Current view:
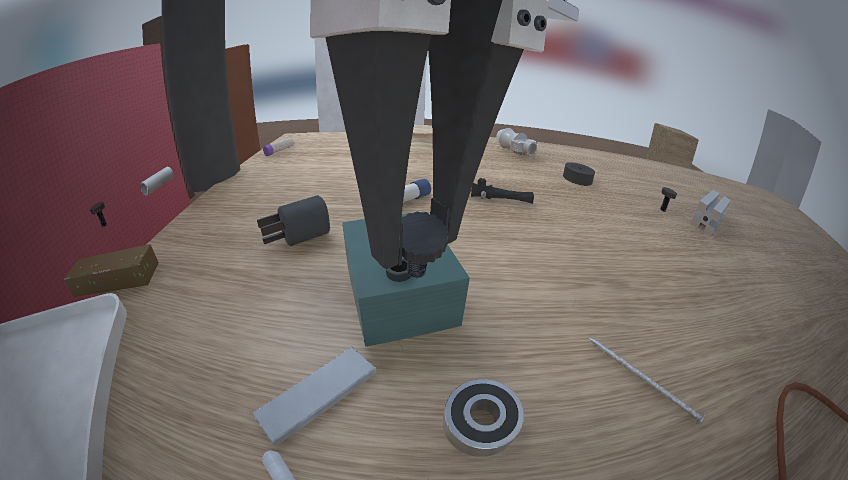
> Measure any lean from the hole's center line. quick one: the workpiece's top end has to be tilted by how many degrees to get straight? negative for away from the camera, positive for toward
-20°

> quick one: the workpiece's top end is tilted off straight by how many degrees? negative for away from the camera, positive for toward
+20°

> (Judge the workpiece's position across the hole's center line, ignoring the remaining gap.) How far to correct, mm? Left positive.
7.3 mm

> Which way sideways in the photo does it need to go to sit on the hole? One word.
left

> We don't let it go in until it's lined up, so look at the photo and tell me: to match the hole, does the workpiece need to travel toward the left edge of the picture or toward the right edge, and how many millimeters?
Toward the left edge, 7.3 mm

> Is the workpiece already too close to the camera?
Yes

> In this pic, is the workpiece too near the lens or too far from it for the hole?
Too near

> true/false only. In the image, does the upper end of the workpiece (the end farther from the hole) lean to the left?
false
